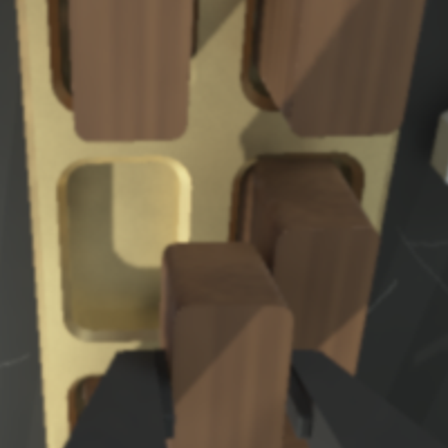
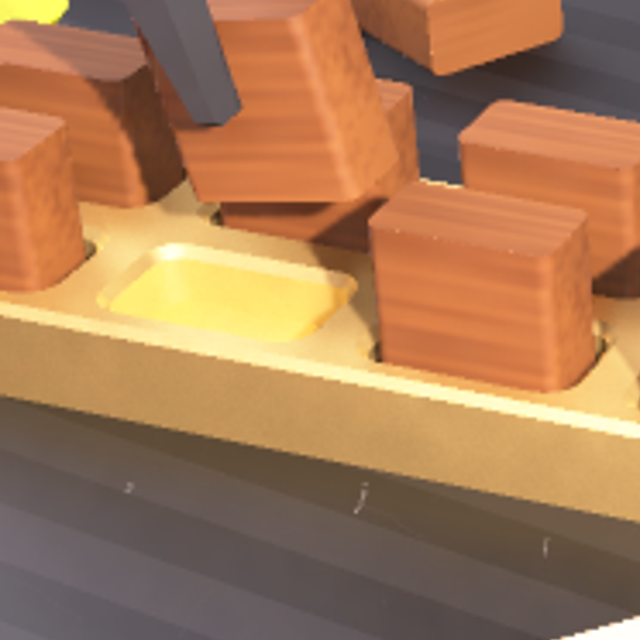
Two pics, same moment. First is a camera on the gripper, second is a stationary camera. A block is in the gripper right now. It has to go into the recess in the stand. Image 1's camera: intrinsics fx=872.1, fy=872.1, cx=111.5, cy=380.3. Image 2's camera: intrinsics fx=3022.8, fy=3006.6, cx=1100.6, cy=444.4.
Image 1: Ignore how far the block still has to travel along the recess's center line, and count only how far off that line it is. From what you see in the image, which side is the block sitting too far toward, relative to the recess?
The right

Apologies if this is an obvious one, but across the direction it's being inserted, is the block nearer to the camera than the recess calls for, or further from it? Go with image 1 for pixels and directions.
further

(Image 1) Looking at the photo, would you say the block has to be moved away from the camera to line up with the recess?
No

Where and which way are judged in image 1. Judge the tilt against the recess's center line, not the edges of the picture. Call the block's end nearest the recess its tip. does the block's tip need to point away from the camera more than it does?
no

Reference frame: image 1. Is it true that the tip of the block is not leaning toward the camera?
Yes
